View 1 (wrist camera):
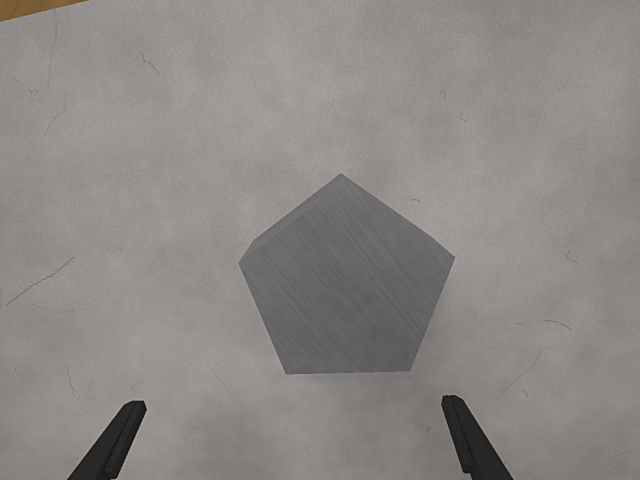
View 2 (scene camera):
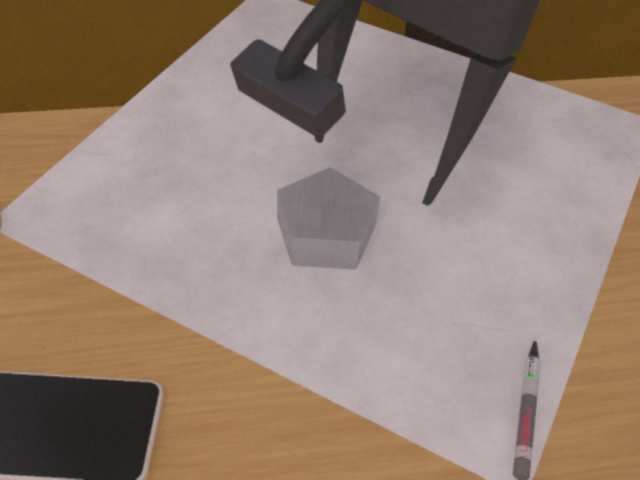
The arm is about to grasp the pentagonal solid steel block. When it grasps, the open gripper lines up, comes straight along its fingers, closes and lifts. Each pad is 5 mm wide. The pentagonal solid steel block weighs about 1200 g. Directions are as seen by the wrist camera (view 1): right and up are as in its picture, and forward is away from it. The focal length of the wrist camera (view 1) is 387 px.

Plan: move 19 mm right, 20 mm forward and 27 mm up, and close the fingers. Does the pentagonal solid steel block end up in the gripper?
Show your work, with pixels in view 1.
Open fingertips: (220, 311) and (476, 306)
Their height above the table: 41 mm
Way in: clear.
Between the pads: nothing. They close 6 mm short of it.
Answer: No.
